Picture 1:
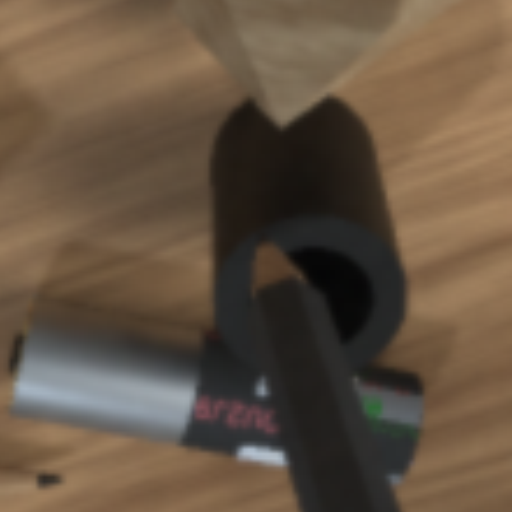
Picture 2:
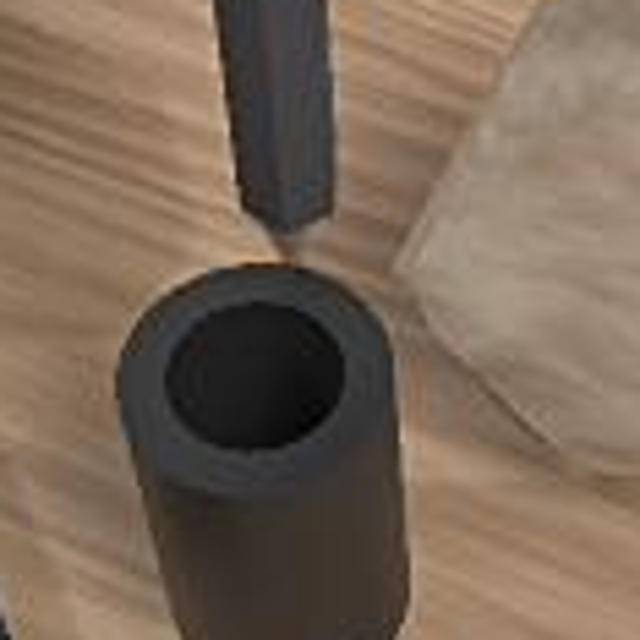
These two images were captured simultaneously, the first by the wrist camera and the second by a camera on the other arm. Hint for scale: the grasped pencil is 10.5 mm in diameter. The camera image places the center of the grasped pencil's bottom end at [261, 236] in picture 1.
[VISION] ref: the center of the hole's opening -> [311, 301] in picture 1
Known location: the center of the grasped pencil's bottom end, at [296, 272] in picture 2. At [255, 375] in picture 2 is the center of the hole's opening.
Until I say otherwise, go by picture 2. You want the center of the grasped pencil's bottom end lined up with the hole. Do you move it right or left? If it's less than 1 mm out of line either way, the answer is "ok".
left

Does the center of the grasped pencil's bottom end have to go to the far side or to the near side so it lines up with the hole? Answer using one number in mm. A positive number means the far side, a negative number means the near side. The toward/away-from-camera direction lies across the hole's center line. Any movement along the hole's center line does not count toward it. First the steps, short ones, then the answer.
Picture 2: leading end at [296, 272], hole at [255, 375]
Picture 1: leading end at [261, 236], hole at [311, 301]
Let g be the gap along the axis, d the offset away from picture 2's camera, and s the offset to the right in picture 2
s ≈ 5.7 mm
In picture 2 it looks 9.8 mm out along the axis: 0.56 g + 0.83 d - 0.02 s = 9.8
In picture 1 it looks -9.9 mm out along the axis: 0.53 g - 0.53 d - 0.66 s = -9.9
Solving: g = 0.2 mm, d = 11.8 mm
Answer: -11.8

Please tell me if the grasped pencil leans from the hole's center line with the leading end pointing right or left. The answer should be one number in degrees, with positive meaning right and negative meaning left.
-1

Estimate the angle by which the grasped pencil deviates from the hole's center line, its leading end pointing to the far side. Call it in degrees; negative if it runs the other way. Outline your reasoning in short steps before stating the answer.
Leading end at [296, 272]
30 mm back along its center line: [282, 119]
If it were straight, that would be at [271, 80]
The difference has a component of 37.2 px to the near side
At about 8.36 px/mm, that's 37.2 / 8.36 = 4.4 mm
Its rear end leans asin(4.4 / 30) = 8° that way, so its leading end points to the far side
Answer: 8
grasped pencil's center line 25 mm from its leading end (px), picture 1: [296, 343]
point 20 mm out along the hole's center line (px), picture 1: [321, 382]
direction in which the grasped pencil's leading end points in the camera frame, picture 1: [-0.26, -0.56, 0.78]
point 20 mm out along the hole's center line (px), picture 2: [235, 257]
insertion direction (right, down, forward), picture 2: [0.02, 0.53, 0.85]
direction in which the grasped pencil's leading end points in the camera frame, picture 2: [-0.02, 0.40, 0.92]
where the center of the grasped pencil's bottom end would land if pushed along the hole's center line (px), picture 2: [296, 273]
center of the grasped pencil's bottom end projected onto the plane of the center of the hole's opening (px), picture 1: [261, 235]

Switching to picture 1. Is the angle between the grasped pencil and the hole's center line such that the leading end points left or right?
left

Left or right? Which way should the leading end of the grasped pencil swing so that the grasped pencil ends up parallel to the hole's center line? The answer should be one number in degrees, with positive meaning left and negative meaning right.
-7

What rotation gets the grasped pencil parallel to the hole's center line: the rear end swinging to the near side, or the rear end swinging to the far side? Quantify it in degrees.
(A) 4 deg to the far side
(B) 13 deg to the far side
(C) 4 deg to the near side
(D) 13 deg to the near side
C

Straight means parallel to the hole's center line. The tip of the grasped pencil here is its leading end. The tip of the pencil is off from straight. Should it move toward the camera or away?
away
